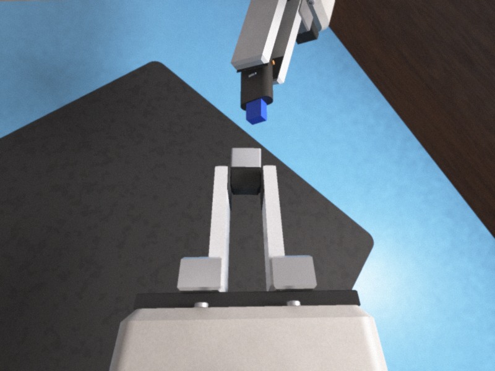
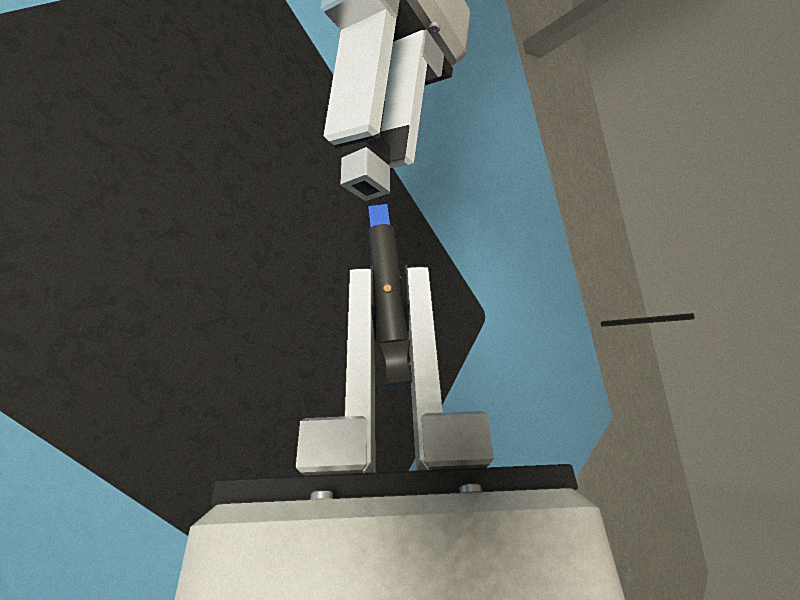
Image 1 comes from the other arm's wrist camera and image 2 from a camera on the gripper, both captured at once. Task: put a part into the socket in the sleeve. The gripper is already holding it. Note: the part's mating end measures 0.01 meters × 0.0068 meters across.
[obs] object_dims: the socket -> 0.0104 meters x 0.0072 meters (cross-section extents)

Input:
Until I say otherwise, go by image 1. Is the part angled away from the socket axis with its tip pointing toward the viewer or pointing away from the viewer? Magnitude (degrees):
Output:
away, 8 degrees

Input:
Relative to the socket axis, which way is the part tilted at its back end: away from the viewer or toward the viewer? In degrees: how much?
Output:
toward, 8 degrees

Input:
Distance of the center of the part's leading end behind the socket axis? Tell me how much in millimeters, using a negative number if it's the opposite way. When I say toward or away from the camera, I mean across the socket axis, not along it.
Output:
-11.1

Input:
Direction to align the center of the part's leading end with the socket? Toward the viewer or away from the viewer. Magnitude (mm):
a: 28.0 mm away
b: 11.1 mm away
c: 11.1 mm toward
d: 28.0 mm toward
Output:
b

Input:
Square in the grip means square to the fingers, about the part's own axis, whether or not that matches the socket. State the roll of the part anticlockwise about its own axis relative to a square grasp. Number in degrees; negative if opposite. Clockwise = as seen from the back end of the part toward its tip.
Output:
2

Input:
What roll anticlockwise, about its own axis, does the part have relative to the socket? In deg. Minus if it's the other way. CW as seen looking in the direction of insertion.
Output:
-32

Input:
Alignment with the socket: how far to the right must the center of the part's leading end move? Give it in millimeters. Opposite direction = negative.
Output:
-5.9
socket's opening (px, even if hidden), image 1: (246, 154)
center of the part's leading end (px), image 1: (256, 120)
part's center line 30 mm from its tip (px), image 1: (256, 76)
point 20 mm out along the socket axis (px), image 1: (246, 126)
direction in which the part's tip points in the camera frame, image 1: [-0.01, 0.97, -0.26]
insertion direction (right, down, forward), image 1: [-0.01, 0.92, -0.39]
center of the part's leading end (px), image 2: (378, 211)
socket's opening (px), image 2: (365, 188)
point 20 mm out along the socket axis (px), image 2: (364, 234)
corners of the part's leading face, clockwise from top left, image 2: (368, 206), (386, 204), (388, 217), (371, 219)
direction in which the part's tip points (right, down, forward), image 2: [-0.12, -0.94, 0.31]
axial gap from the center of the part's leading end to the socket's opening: 15.9 mm
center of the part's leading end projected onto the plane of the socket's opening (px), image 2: (379, 173)
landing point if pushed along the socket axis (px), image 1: (256, 144)
